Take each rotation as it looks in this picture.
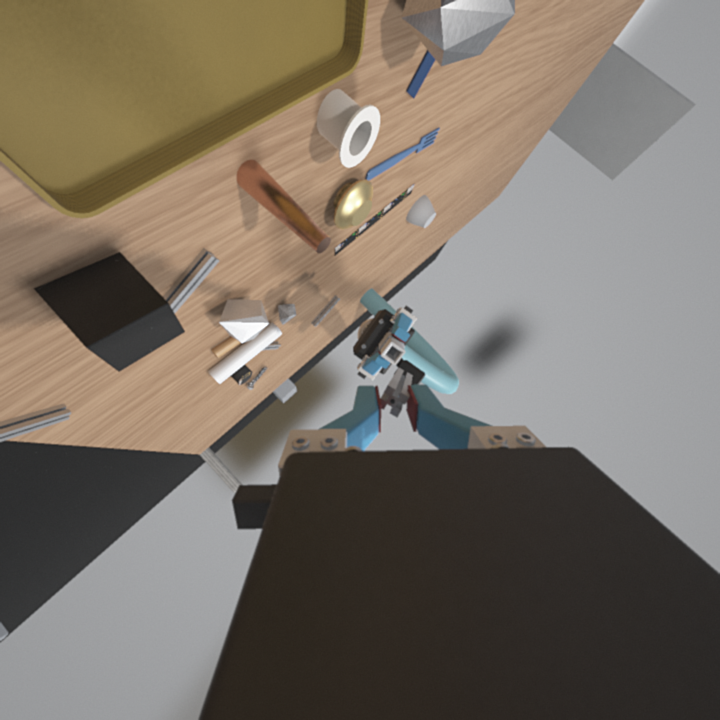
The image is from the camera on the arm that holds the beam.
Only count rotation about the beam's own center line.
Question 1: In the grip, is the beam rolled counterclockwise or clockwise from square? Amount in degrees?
29.1 degrees clockwise
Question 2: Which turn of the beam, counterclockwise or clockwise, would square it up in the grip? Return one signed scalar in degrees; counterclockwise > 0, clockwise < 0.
29.1
